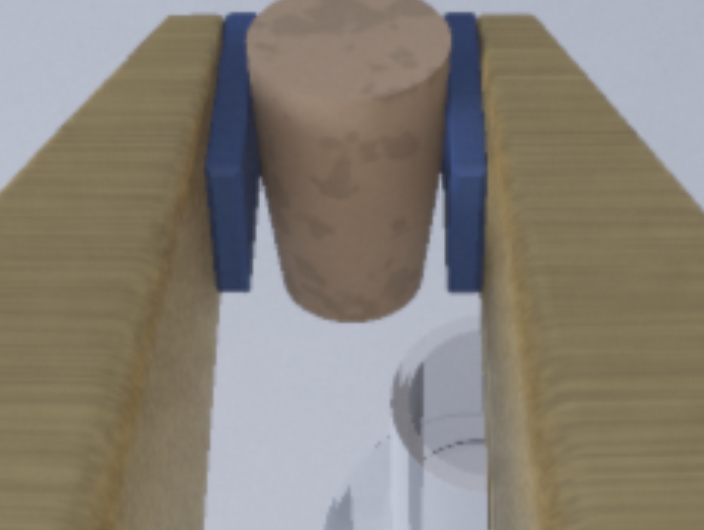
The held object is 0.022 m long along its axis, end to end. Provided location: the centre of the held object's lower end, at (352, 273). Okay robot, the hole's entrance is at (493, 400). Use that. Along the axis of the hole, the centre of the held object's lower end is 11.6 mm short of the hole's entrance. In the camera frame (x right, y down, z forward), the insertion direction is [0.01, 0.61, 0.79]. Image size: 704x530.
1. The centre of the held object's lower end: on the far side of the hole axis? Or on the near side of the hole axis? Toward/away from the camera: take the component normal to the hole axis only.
Far side
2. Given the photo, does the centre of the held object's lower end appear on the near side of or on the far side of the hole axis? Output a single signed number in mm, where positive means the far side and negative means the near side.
4.7
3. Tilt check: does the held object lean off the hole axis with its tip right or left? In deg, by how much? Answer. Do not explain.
0.1 degrees left
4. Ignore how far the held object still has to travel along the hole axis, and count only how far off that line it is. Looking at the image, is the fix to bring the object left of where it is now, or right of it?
The fix is to bring it right.
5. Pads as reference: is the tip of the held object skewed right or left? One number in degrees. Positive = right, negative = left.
0.0
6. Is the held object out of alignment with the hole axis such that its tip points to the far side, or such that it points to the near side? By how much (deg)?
13.5 degrees to the near side
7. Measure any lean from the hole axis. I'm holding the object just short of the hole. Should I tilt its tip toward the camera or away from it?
Away from the camera.
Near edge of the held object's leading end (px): (349, 323)
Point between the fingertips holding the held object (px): (351, 72)
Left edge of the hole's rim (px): (408, 399)
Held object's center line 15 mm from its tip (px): (350, 122)
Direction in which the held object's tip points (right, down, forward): [0.00, 0.78, 0.63]
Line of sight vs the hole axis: 29.0 degrees
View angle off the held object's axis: 46.8 degrees
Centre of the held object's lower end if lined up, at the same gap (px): (500, 327)
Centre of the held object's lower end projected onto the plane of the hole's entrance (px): (356, 349)
